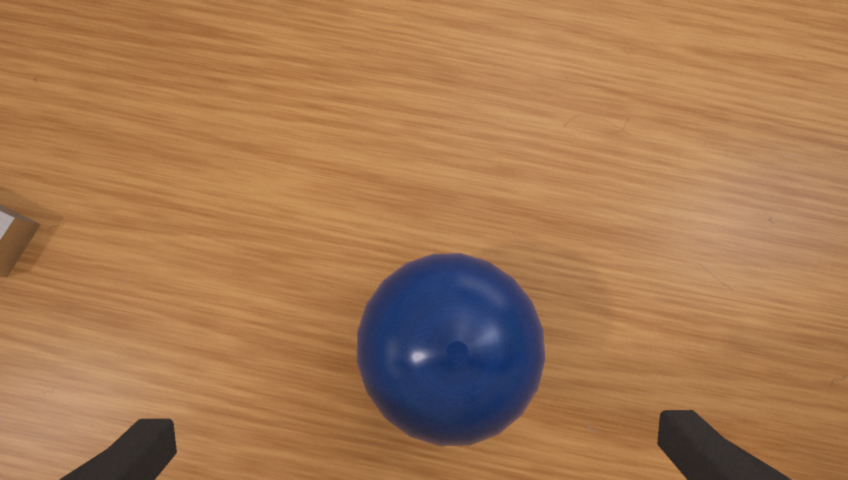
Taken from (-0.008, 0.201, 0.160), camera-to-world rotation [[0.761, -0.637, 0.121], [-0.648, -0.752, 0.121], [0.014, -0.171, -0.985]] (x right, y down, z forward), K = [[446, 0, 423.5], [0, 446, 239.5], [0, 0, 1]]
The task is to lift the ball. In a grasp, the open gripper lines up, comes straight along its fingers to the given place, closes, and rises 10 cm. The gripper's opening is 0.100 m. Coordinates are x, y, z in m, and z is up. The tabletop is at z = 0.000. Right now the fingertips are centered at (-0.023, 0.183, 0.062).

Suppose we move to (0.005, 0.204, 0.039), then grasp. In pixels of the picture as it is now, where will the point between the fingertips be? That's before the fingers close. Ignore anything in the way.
(447, 277)

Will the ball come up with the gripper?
No.

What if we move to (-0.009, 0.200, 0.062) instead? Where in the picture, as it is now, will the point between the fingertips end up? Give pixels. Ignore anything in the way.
(416, 323)

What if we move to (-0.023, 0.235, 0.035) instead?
(300, 260)

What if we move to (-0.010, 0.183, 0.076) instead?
(475, 400)

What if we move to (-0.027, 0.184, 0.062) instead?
(402, 441)
